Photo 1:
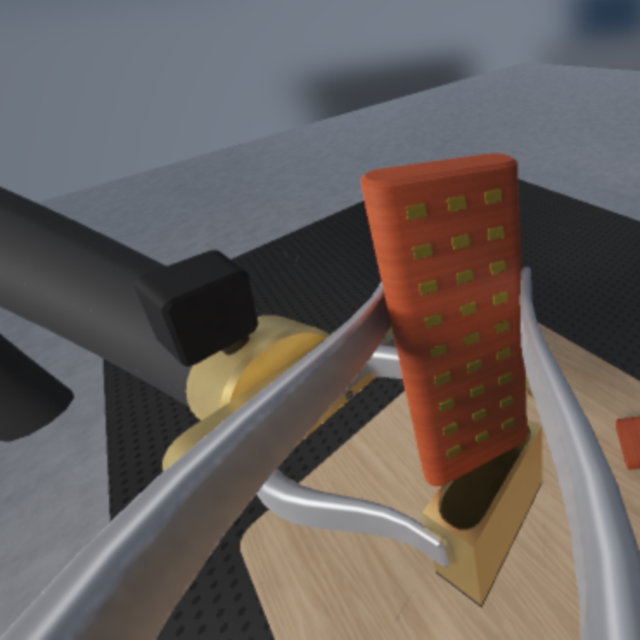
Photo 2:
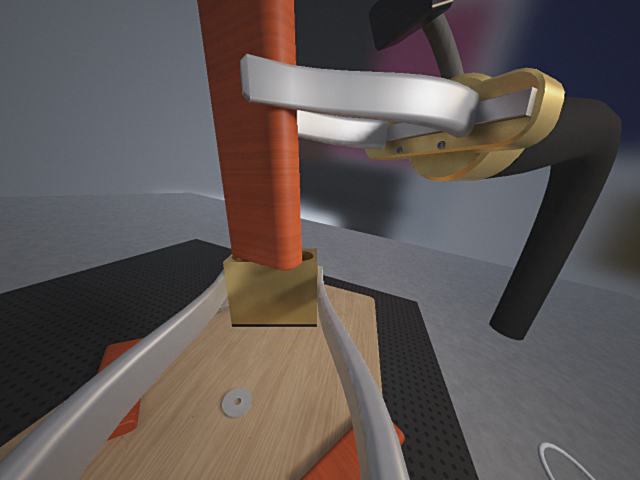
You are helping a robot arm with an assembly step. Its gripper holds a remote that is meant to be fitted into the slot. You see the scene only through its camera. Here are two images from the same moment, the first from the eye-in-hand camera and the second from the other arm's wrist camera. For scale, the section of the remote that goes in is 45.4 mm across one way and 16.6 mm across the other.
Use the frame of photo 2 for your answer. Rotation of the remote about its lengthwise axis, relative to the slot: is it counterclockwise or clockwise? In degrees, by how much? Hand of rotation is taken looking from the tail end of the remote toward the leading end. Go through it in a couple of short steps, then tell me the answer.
Across its leading end, its midline runs from [256, 263] to [274, 255]
Matched to the slot, that would run from [262, 264] to [268, 254]
So it's rolled about 32° clockwise
Final answer: 32° clockwise

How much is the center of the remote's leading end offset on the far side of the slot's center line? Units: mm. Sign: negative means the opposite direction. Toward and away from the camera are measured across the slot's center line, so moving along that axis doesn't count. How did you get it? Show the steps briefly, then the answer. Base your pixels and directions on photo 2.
Photo 2: leading end at [265, 259], slot at [274, 254]
Photo 1: leading end at [477, 448], slot at [488, 464]
Let g be the gap along the axis, d the offset away from photo 2's camera, and s the offset to the right in photo 2
s ≈ -4.9 mm
In photo 2 it looks -2.1 mm out along the axis: 0.94 g + 0.35 d + 0.01 s = -2.1
In photo 1 it looks -4.0 mm across the axis (right is positive): 0.9 d - 0.44 s = -4.0
Solving: g = 0.4 mm, d = -6.8 mm
Final answer: -6.8

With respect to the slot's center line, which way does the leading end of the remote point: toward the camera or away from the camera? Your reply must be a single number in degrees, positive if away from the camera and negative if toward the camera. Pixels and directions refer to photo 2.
+1

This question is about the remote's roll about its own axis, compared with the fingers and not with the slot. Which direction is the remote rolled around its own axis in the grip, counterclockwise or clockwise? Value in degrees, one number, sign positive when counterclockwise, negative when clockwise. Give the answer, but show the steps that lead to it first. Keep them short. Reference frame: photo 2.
Across its leading end, its midline runs from [256, 263] to [274, 255]
Square in the fingers, that would run from [253, 261] to [277, 256]
So it's rolled about 30° counterclockwise
Final answer: +30
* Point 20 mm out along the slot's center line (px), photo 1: [485, 431]
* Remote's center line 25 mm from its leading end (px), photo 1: [472, 406]
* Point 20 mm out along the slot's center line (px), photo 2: [271, 222]
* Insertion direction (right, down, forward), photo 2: [0.00, 0.96, 0.29]
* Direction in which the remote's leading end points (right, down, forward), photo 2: [0.01, 0.95, 0.31]
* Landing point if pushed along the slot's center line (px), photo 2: [265, 259]
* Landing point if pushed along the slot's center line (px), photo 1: [477, 449]
